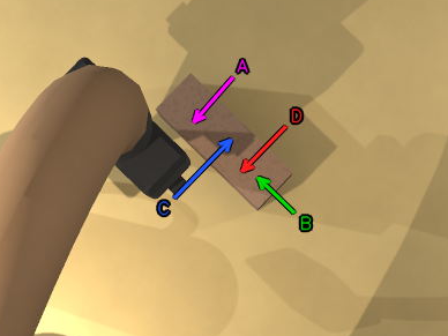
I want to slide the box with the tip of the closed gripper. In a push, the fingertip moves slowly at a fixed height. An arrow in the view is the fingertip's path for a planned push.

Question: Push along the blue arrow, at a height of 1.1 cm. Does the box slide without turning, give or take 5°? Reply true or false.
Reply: true
